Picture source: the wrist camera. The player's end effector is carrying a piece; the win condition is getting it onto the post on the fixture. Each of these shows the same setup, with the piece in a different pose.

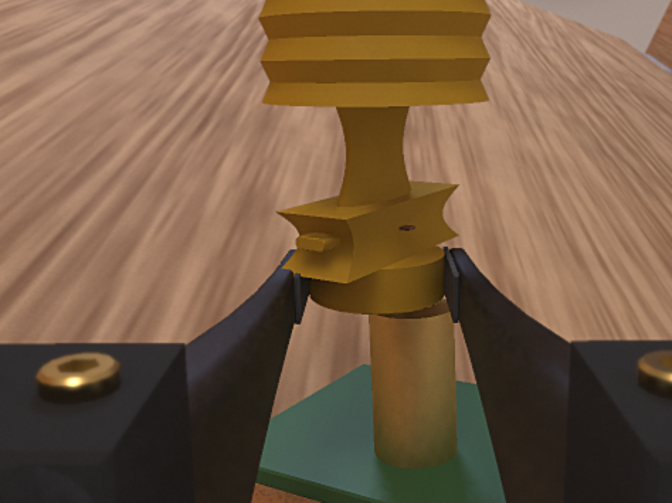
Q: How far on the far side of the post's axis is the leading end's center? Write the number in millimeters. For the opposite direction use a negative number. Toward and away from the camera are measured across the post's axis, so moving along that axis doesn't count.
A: 0.2
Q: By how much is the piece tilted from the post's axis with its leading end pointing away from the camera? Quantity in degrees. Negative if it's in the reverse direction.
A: 1
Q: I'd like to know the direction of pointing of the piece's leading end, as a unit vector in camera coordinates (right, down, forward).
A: [0.01, 0.98, 0.21]

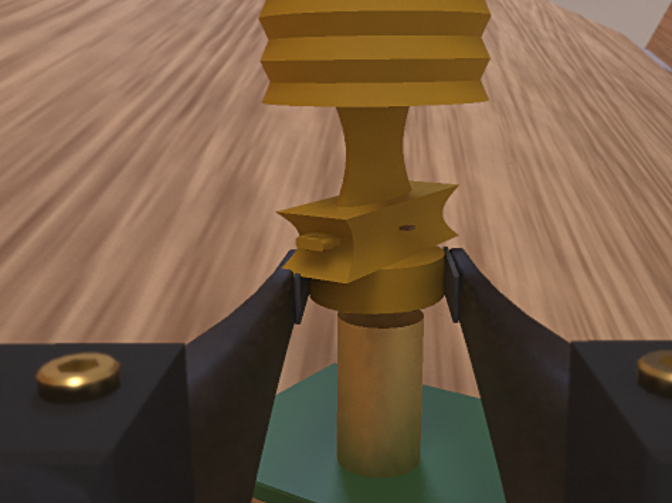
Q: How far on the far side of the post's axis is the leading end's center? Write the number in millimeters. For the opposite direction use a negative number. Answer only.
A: 2.6
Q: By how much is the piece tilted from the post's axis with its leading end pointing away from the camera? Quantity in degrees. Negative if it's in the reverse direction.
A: 0
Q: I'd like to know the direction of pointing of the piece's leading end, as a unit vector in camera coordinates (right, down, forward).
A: [0.01, 0.98, 0.21]

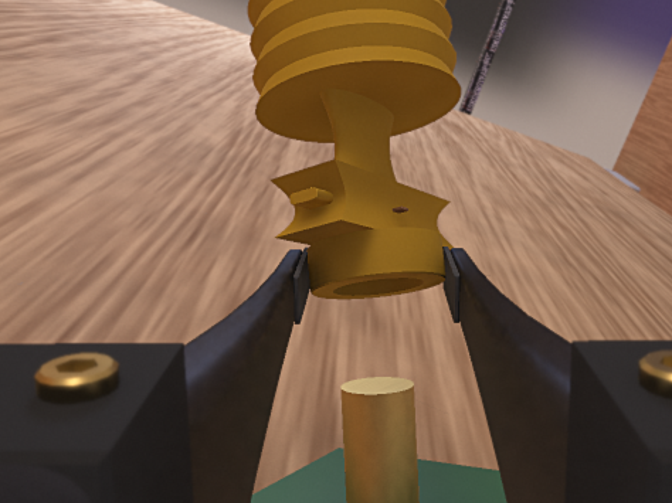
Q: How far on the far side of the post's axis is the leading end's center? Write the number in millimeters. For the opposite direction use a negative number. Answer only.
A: -26.8
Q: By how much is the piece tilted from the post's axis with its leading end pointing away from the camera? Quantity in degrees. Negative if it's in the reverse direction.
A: -16
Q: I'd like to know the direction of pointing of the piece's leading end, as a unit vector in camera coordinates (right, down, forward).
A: [0.10, 0.97, -0.23]

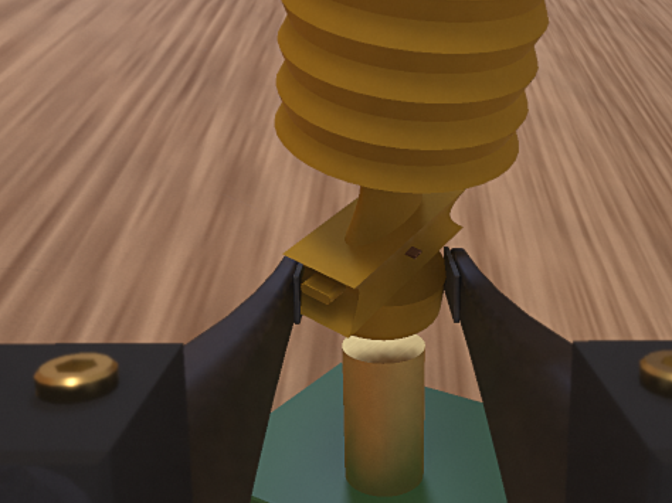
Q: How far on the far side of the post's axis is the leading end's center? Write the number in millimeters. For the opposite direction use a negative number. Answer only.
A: 0.4
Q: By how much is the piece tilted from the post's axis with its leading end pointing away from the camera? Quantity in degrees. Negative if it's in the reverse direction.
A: 17
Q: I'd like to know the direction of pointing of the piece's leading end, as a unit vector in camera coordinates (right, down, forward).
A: [-0.09, 0.82, 0.57]

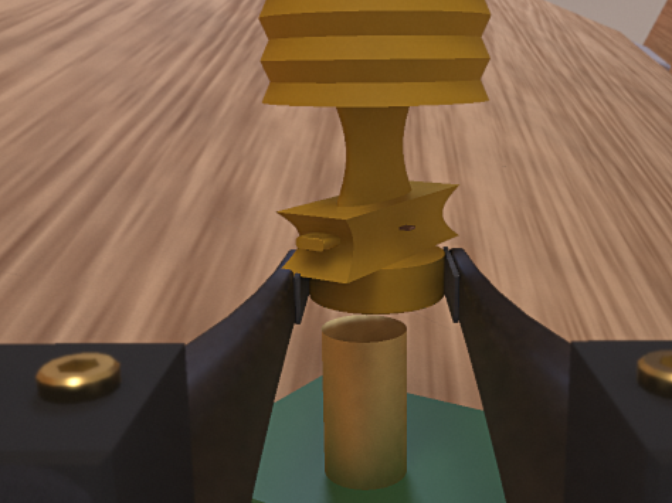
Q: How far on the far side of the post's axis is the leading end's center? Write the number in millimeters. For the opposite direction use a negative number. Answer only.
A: 1.5
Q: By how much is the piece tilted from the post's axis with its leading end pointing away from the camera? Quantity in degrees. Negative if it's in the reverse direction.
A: 0
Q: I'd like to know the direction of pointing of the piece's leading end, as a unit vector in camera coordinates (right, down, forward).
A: [0.01, 0.98, 0.21]

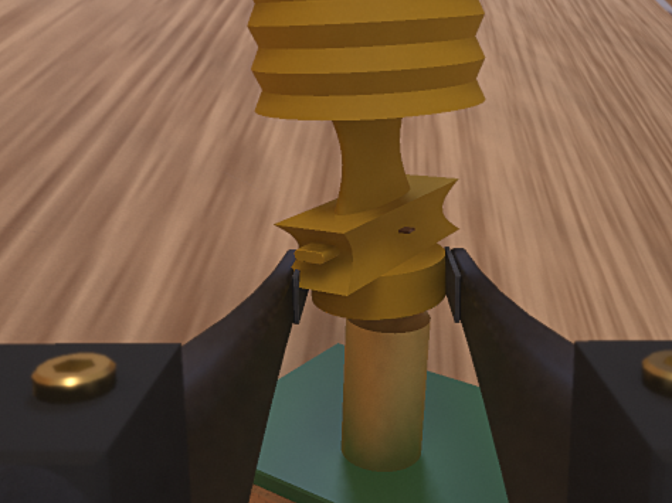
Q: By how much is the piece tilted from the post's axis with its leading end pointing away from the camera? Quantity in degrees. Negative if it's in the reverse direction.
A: -1
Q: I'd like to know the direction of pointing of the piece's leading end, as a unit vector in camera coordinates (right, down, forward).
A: [0.05, 0.96, 0.28]

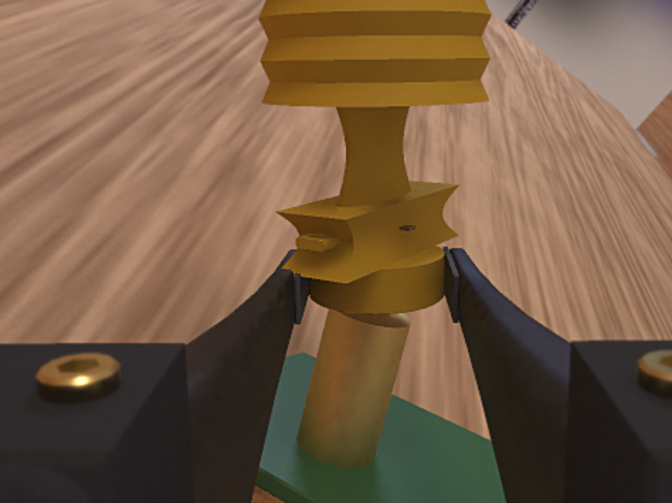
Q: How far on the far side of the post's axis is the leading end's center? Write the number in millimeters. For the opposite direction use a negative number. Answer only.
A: -3.5
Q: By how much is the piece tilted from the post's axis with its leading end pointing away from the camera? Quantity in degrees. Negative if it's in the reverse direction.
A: 2
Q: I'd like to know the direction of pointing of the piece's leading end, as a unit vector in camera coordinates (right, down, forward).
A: [0.01, 0.98, 0.21]

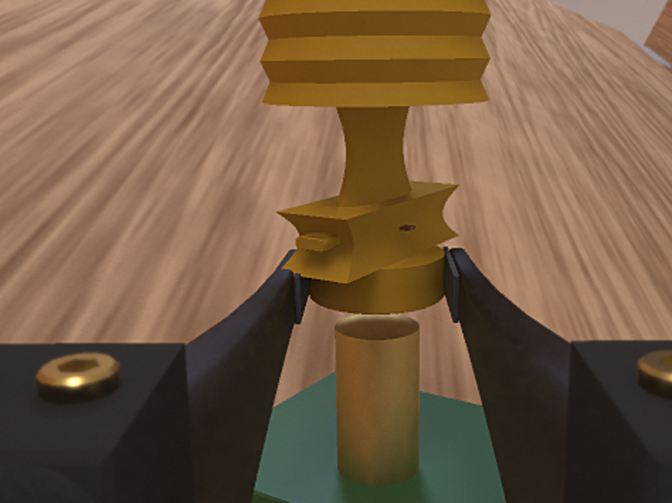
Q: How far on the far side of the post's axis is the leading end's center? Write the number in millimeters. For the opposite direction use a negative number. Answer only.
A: 0.0
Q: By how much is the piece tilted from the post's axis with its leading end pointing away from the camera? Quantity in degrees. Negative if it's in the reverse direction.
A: 0
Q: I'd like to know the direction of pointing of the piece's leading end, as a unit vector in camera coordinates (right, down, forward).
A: [0.01, 0.98, 0.21]
